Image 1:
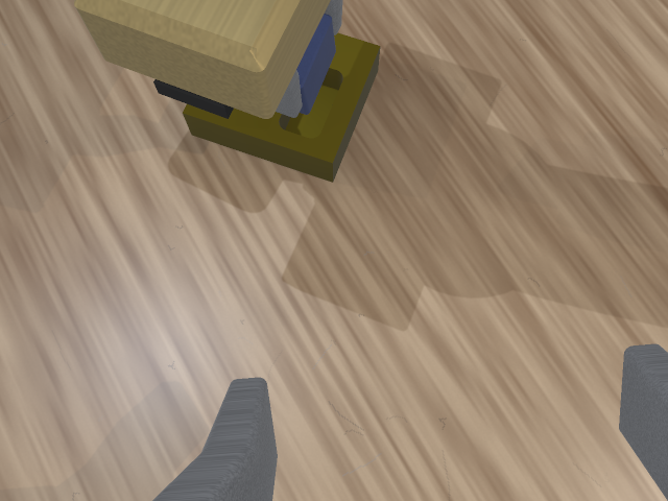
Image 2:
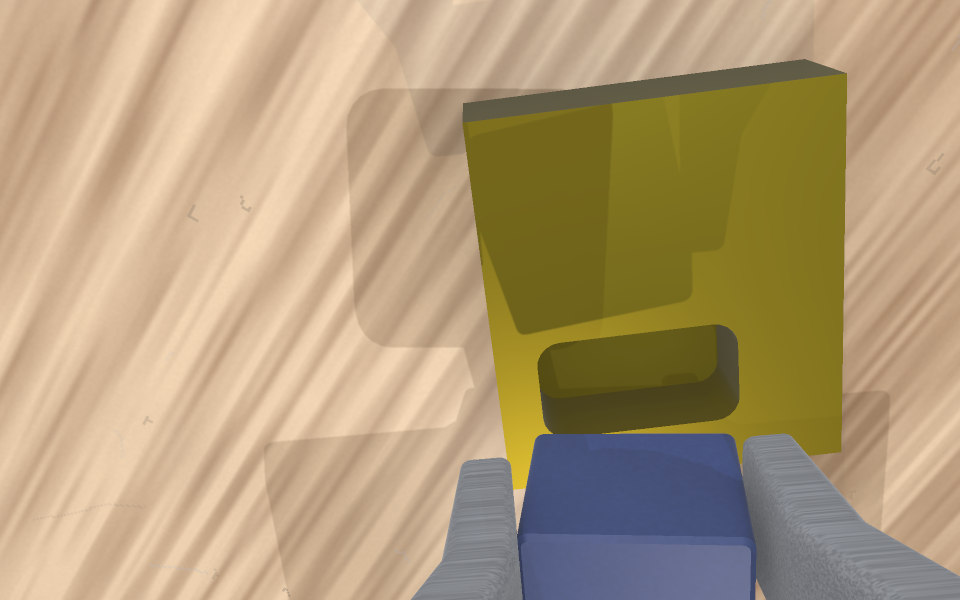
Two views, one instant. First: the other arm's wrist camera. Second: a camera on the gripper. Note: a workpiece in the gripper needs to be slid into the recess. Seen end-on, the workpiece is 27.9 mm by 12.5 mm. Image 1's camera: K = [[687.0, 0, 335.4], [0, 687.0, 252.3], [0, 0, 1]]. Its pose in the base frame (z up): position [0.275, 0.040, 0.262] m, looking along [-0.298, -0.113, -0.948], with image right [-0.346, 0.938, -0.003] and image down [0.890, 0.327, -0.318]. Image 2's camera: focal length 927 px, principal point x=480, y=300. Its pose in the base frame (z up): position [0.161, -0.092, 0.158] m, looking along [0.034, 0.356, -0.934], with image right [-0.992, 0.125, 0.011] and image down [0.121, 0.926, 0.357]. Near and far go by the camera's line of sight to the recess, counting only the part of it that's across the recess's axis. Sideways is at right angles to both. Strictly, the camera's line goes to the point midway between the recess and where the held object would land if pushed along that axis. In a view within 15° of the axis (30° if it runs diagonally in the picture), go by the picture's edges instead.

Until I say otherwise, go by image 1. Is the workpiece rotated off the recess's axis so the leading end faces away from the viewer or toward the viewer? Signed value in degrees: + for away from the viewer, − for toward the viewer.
9
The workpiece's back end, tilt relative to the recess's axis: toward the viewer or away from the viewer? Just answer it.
Toward
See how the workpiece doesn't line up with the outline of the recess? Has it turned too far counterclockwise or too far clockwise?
clockwise
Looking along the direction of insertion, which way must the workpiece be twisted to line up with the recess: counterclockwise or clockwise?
counterclockwise
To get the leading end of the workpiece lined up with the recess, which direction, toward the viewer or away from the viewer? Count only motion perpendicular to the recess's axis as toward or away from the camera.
Away
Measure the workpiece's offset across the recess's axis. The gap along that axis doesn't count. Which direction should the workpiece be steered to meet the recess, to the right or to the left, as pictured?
It should be steered to the right.
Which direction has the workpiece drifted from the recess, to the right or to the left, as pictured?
It has drifted to the left.
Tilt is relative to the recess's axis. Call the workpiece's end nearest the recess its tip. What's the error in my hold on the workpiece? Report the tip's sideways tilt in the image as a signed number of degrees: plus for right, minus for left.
4°
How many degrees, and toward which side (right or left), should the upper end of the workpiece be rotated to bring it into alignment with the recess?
4° to the right
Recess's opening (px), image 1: x=311, y=99
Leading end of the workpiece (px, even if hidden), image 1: x=307, y=77
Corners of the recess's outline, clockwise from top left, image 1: x=305, y=60, x=345, y=73, x=317, y=141, x=275, y=127
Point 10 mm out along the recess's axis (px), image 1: x=310, y=86
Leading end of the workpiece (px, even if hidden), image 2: x=634, y=469
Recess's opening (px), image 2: x=639, y=382
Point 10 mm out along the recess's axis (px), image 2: x=650, y=410
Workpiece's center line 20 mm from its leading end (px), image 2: x=634, y=557
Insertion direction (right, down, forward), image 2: [-0.01, -0.36, 0.93]
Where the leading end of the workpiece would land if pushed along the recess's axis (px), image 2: x=610, y=392
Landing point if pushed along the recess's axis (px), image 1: x=310, y=110
